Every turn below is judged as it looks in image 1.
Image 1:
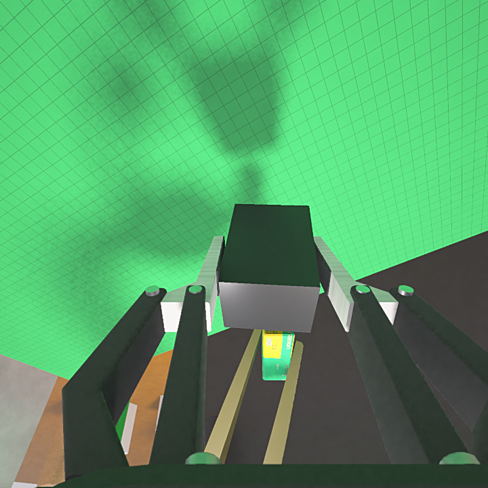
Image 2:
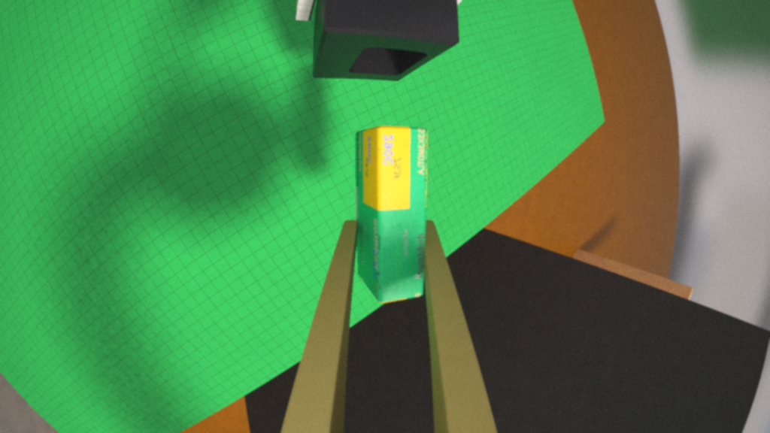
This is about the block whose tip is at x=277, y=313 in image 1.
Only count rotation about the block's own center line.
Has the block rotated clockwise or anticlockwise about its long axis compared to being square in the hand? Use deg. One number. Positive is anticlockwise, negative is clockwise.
+21
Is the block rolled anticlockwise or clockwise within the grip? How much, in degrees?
21 degrees anticlockwise
